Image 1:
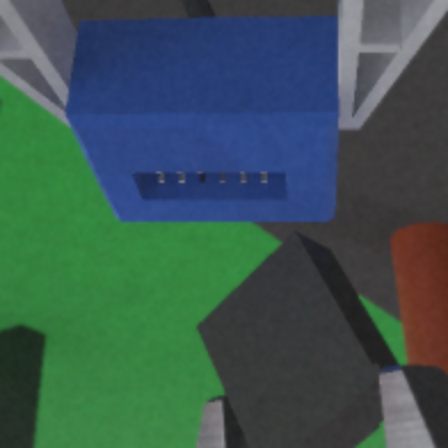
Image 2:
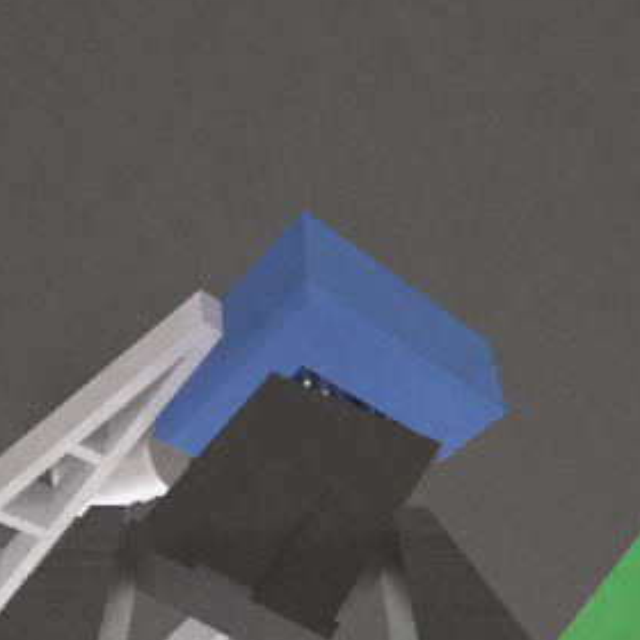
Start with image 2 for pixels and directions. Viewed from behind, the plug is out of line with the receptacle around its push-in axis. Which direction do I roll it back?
Clockwise

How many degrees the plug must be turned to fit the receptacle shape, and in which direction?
36° clockwise

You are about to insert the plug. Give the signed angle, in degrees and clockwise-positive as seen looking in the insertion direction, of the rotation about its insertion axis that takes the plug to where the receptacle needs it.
+36°

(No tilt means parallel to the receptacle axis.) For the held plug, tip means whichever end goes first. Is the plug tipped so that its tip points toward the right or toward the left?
Its tip points toward the right.

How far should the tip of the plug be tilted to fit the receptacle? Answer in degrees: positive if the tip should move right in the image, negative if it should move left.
-31°

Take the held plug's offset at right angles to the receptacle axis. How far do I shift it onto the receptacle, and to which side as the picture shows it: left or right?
0.9 mm to the left

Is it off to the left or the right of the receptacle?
right

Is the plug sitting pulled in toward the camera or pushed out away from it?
Pulled in toward the camera, 11.0 mm.

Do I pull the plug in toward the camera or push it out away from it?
Push it out away from the camera, 11.0 mm.

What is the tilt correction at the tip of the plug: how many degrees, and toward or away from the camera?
4° toward the camera

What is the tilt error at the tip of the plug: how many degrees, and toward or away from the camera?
4° away from the camera
